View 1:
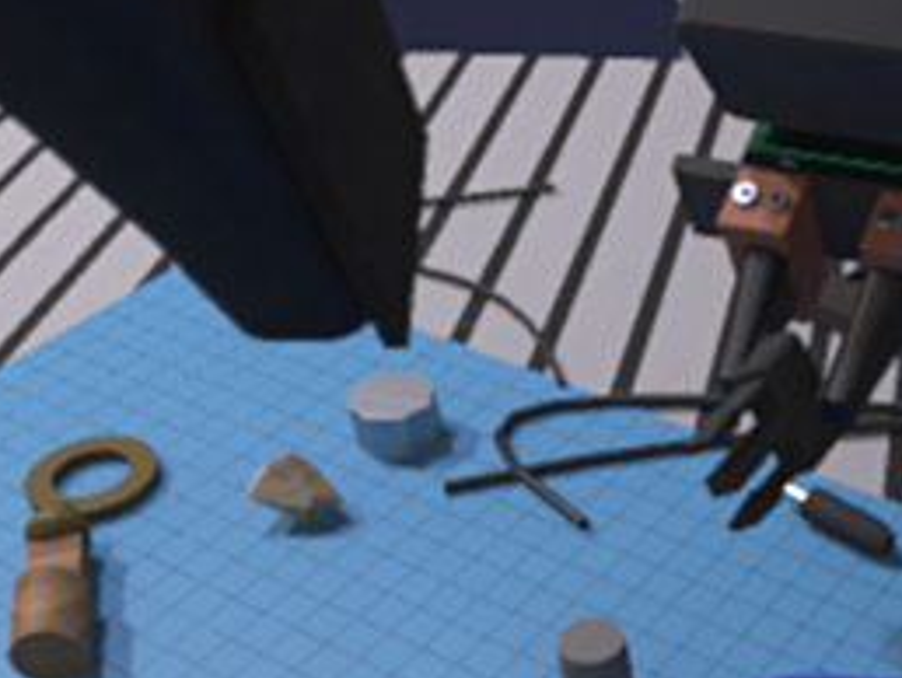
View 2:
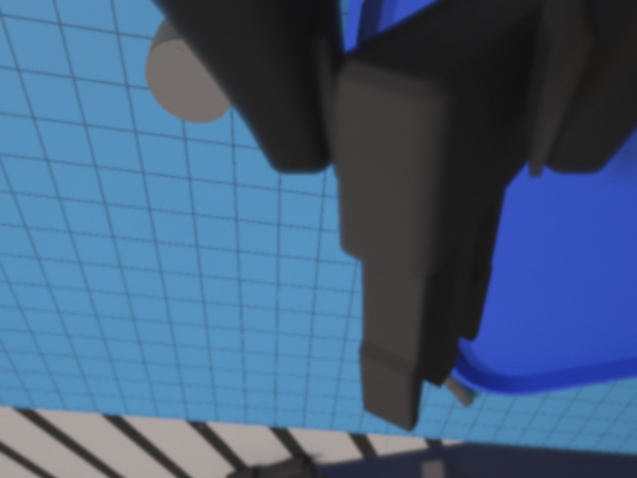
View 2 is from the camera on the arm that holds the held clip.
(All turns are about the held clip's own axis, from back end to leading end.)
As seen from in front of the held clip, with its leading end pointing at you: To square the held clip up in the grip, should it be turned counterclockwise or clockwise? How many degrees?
30° clockwise
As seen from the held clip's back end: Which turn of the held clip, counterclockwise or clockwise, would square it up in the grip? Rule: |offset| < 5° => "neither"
Counterclockwise
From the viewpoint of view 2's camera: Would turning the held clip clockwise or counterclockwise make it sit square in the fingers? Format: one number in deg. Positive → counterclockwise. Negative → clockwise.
30
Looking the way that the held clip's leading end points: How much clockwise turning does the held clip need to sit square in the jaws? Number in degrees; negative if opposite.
-30
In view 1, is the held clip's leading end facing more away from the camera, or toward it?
Toward
